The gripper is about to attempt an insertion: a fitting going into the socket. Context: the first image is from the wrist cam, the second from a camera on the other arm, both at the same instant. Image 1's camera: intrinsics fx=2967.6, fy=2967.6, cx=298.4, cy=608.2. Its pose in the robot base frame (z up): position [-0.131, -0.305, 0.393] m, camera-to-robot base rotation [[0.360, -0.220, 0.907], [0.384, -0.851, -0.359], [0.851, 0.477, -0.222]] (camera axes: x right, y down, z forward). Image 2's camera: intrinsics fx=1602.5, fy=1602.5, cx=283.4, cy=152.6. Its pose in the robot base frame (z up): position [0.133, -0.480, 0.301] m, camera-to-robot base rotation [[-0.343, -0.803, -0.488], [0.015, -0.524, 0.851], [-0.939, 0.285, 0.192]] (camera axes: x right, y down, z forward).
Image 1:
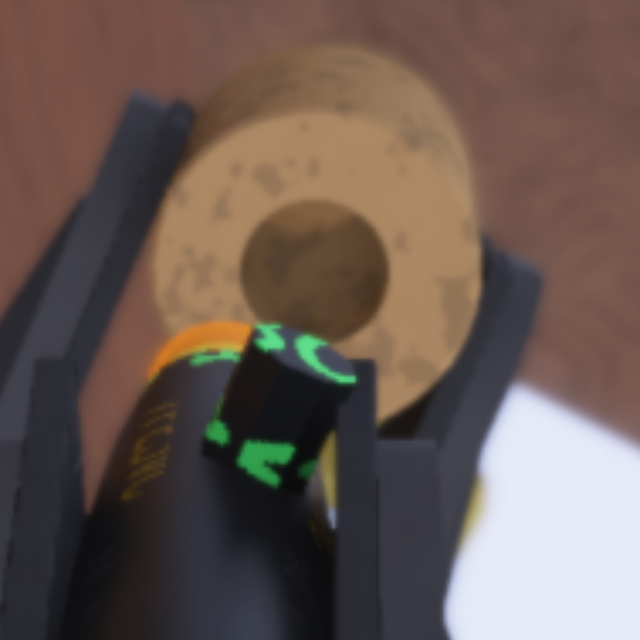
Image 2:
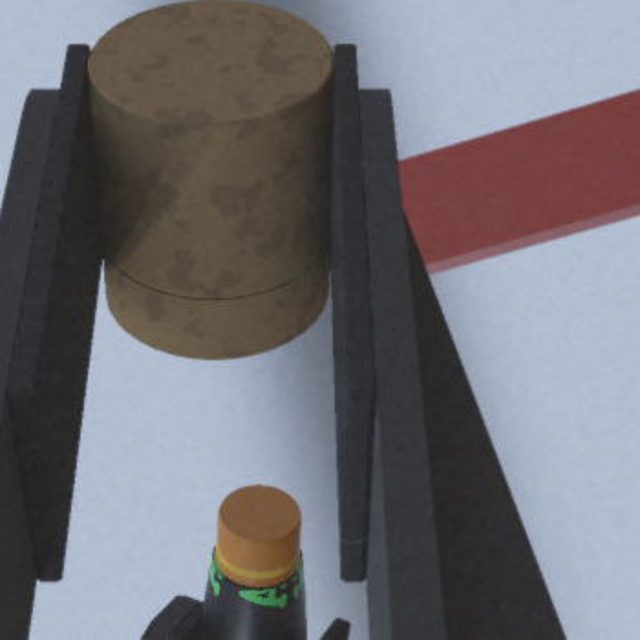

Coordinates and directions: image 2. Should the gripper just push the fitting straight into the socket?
Not yet. Swing the fitting's back end 2.8 degrees right and 3.5 degrees away from the camera, pivoting on its tip. Shift the fitting 3.8 mm left and 2.1 mm away from the camera. Then guide it straight in.
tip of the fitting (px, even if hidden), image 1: (224, 395)
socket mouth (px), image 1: (314, 273)
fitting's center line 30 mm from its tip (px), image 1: (201, 615)
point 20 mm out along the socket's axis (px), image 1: (306, 352)
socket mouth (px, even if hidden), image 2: (217, 288)
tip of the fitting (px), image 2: (259, 512)
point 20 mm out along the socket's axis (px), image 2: (222, 439)
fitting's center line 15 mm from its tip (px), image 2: (254, 614)
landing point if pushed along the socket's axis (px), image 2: (257, 301)
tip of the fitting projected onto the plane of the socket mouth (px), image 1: (248, 276)
